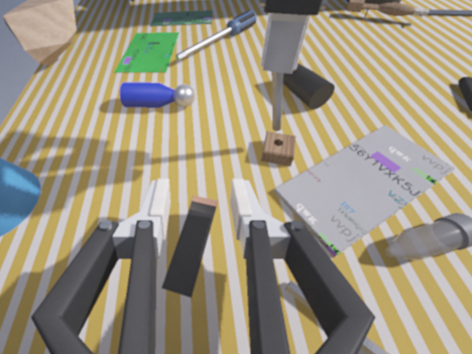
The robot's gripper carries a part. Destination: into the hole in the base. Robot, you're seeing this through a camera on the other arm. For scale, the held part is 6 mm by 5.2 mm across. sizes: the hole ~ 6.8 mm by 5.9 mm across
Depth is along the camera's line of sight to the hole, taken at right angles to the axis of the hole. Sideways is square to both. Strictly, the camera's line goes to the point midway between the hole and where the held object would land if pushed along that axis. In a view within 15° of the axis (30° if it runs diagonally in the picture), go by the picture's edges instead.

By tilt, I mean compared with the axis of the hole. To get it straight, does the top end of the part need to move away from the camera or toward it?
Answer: Away
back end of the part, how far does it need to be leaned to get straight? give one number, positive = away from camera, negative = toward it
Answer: +8.2°
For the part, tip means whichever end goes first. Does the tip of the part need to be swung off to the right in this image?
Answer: No.
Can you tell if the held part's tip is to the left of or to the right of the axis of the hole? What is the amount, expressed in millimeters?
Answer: left, 3.1 mm
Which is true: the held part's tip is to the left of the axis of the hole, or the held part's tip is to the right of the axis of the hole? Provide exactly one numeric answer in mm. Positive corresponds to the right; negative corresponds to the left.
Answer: -3.1
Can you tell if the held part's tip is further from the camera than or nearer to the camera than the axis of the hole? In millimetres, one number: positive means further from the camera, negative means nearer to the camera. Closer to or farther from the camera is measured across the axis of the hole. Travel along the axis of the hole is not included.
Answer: 4.3
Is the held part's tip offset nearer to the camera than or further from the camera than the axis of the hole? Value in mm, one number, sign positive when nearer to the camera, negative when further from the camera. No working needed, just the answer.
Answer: -4.3
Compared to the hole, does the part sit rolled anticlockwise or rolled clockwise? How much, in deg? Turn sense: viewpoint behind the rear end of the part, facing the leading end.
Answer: Unclear from this view: probably between 24.0° clockwise and 12.0° anticlockwise. A closer look or another angle would help.
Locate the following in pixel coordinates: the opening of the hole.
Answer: [278, 142]
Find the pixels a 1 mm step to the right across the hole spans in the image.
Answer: 1.6
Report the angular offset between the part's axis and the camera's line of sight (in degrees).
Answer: 40.0°
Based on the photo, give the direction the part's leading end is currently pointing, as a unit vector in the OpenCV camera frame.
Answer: [0.25, 0.55, 0.79]
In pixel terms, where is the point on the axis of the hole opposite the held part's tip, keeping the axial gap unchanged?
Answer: [280, 133]
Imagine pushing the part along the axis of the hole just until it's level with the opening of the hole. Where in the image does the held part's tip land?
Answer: [274, 137]
